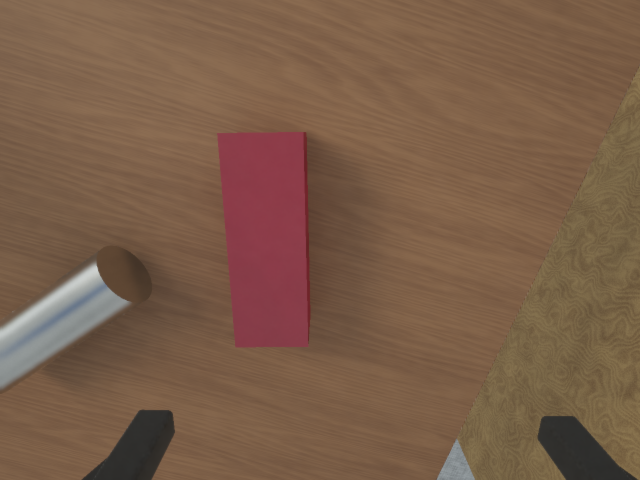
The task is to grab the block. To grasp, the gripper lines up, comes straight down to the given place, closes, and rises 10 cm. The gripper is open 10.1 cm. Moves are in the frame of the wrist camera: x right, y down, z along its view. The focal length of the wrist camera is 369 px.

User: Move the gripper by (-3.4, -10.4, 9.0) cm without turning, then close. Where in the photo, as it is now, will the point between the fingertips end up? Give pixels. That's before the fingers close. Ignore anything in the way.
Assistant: (273, 139)

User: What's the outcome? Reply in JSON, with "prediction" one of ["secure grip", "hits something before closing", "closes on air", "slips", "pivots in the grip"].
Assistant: {"prediction": "secure grip"}
